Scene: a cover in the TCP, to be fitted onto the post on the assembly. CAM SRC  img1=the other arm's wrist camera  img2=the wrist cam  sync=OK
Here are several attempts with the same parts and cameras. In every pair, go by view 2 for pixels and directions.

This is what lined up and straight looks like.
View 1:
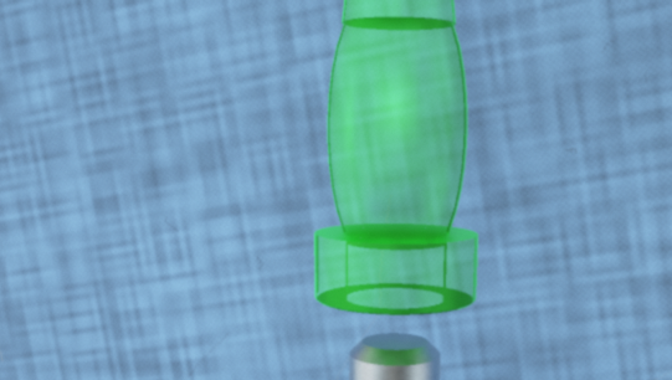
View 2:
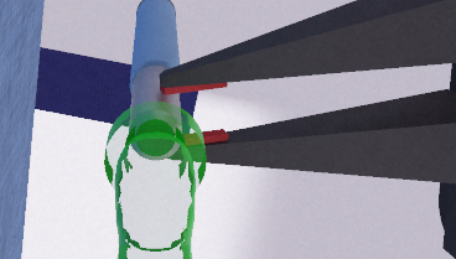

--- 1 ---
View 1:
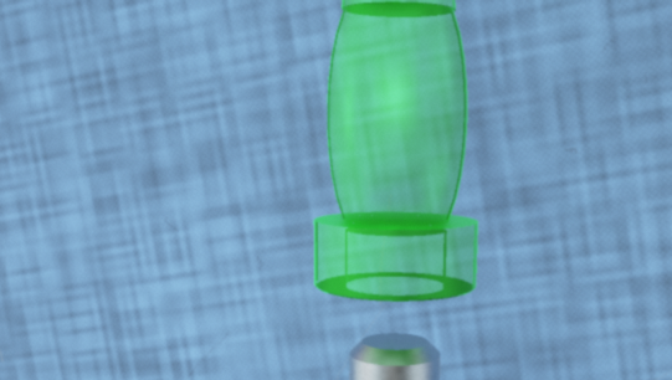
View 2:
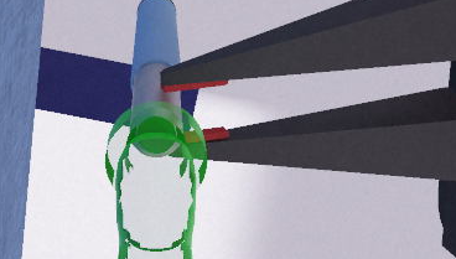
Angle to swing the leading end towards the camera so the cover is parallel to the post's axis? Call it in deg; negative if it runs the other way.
0
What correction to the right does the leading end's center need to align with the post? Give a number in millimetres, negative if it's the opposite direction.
0
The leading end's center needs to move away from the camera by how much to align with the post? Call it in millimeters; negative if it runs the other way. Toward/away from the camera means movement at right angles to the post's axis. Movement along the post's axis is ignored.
0
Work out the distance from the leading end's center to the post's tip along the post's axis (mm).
9
